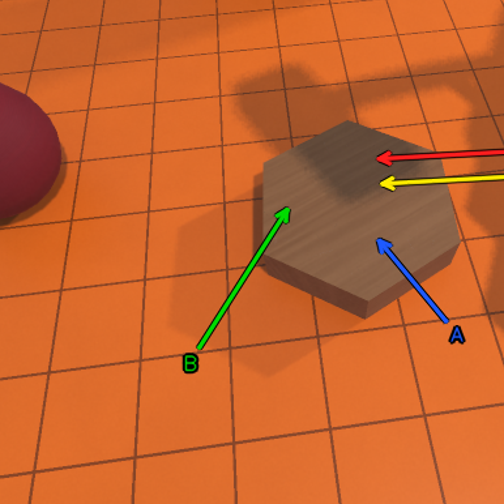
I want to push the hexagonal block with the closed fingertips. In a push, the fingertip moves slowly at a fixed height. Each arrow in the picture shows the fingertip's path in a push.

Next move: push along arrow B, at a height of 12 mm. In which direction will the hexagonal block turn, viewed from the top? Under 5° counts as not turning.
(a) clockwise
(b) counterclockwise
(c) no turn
a

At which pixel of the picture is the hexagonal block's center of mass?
[355, 212]

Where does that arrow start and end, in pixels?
From [199, 347] to [287, 209]
